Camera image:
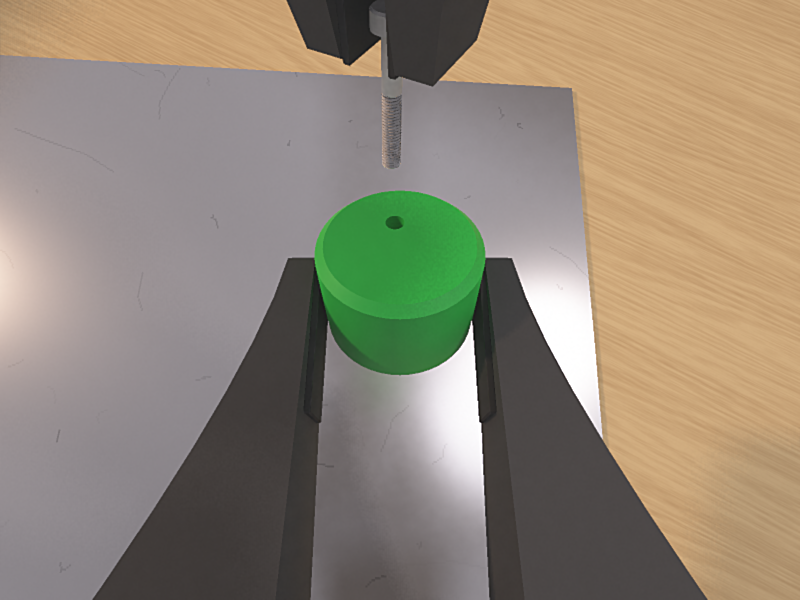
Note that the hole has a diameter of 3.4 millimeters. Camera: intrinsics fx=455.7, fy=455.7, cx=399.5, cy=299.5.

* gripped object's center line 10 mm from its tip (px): (391, 105)
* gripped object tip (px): (391, 164)
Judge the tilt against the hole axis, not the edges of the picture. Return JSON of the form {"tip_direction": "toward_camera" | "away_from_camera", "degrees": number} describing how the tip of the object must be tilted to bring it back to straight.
{"tip_direction": "away_from_camera", "degrees": 2}
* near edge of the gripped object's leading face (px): (391, 169)
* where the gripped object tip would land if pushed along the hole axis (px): (392, 214)
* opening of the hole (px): (394, 222)
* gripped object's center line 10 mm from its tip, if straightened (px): (390, 106)
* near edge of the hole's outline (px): (395, 229)
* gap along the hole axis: 11.1 mm
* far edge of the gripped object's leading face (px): (391, 158)
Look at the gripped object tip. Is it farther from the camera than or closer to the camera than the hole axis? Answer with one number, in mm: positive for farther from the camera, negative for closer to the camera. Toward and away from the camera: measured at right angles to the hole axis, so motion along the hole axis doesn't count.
2.0
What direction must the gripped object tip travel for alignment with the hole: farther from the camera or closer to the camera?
closer
